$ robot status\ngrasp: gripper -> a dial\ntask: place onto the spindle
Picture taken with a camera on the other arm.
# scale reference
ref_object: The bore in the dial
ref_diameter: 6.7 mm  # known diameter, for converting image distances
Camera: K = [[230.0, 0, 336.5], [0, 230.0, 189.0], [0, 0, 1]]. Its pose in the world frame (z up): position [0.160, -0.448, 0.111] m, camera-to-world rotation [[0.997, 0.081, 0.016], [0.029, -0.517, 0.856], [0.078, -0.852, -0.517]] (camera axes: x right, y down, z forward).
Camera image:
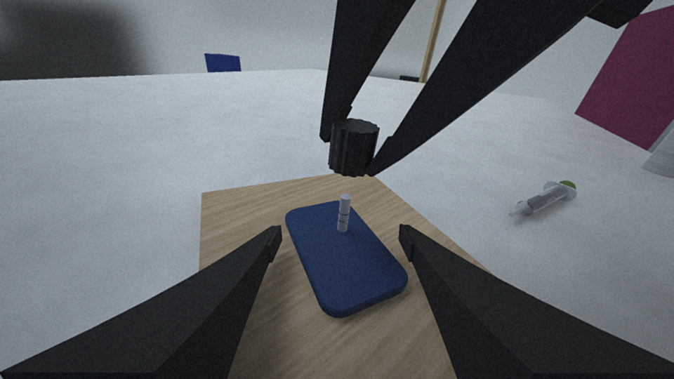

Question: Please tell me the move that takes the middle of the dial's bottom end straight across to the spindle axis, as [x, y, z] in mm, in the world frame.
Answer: [0.0, 0.0, 0.0]
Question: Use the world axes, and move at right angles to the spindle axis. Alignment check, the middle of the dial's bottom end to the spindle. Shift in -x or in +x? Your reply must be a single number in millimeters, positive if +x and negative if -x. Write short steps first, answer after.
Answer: Move right ≈ 0.0 mm, along [1.00, -0.07, 0.00]
Move away from the camera ≈ 0.0 mm, along [0.07, 1.00, 0.00]
x: 0.0 × 1.0 + 0.0 × 0.07 = 0.0 mm
=> 0.0
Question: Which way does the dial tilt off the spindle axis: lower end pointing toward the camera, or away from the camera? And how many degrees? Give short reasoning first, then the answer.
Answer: If it were straight, the dial would be seen about 65° from end-on
It's seen about 63° from end-on
Its upper end leans 65 - 63 = 2° toward the camera, so its lower end points away from the camera
=> Away, 2 deg
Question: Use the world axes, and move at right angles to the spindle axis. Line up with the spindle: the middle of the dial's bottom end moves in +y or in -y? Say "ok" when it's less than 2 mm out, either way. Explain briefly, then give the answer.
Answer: Move right ≈ 0.0 mm, along [1.00, -0.07, 0.00]
Move away from the camera ≈ 0.0 mm, along [0.07, 1.00, 0.00]
y: 0.0 × -0.07 + 0.0 × 1.0 = 0.0 mm
=> ok
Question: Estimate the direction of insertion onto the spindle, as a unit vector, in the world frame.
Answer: [0.00, 0.00, -1.00]
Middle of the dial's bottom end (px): (349, 166)
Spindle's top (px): (345, 196)
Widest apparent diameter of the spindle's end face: 11 px
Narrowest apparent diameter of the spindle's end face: 6 px
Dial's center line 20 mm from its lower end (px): (355, 130)
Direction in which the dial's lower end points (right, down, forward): [-0.11, 0.83, 0.54]
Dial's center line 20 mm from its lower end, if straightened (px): (353, 130)
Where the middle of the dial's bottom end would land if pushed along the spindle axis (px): (345, 196)
